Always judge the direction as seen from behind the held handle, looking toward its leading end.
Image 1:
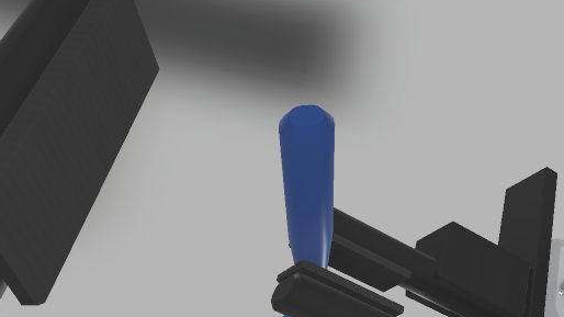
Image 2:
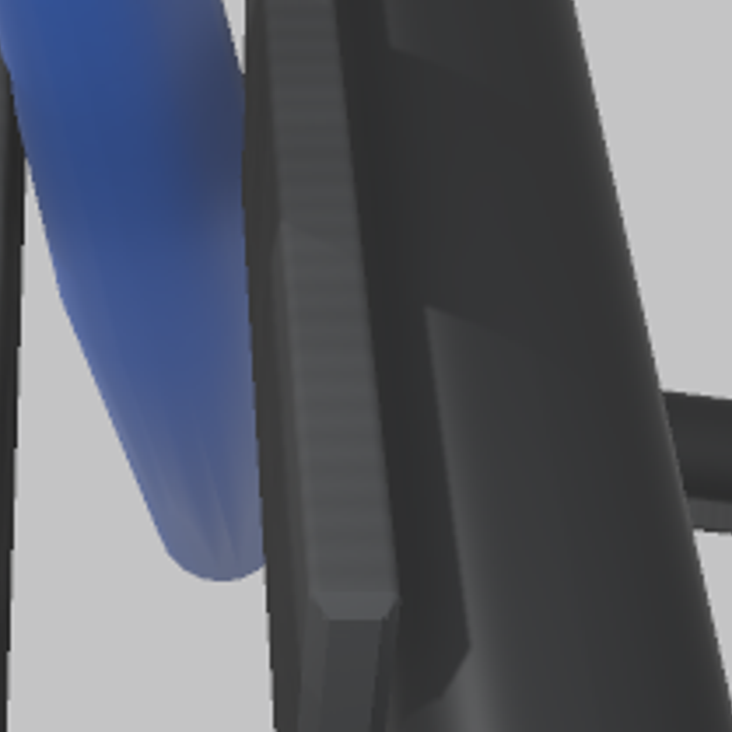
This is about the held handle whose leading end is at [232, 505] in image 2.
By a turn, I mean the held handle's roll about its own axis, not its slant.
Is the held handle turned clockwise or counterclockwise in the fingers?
clockwise
